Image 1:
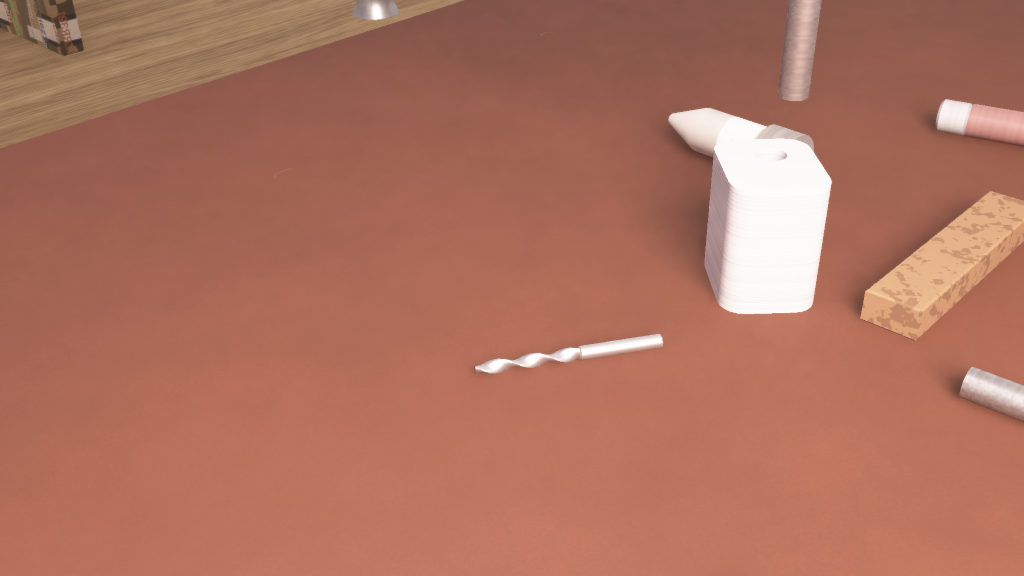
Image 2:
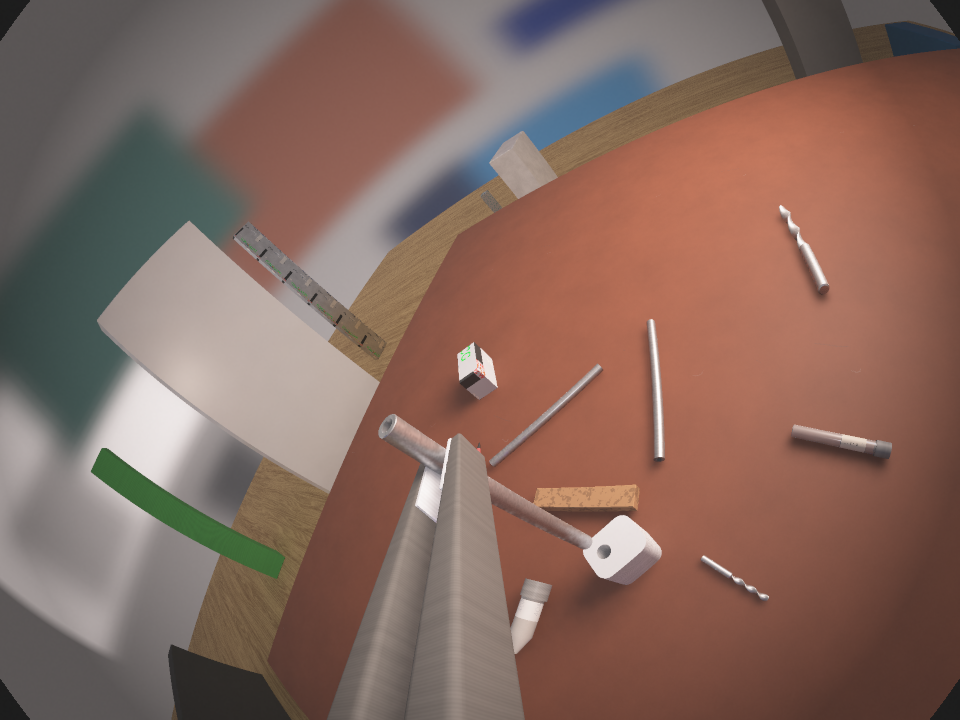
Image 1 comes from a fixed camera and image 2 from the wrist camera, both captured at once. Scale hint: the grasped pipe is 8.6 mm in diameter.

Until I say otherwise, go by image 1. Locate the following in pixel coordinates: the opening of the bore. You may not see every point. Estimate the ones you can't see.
(771, 154)

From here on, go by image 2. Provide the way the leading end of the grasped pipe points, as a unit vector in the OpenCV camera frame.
[0.63, 0.59, 0.51]

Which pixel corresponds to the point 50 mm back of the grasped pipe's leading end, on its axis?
(540, 518)

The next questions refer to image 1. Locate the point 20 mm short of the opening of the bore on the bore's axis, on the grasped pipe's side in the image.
(779, 89)

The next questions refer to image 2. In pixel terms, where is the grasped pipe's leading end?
(585, 542)

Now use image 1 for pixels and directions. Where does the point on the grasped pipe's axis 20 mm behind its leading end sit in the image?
(801, 26)

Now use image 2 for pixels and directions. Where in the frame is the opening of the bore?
(603, 551)

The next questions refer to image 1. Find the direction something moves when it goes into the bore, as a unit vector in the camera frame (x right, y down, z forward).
[0.02, 0.85, 0.52]

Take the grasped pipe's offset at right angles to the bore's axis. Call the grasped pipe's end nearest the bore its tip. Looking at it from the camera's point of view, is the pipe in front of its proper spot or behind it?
behind

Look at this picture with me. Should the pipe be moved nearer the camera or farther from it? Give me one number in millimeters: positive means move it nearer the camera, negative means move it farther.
+3.2 mm

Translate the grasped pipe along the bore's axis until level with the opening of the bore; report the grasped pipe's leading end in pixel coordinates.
(785, 151)

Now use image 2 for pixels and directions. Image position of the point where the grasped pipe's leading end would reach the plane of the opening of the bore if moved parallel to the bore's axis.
(597, 548)

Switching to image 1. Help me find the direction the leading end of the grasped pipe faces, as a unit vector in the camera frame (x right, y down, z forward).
[0.02, 0.85, 0.52]

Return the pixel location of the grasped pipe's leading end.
(792, 95)

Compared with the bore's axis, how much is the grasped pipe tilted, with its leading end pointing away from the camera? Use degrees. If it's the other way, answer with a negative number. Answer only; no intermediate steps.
0.0

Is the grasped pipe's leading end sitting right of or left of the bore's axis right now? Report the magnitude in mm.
Right, 4.0 mm

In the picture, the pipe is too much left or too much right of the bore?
Too much right

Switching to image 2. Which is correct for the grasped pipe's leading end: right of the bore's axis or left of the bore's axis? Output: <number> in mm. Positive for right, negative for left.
-3.8
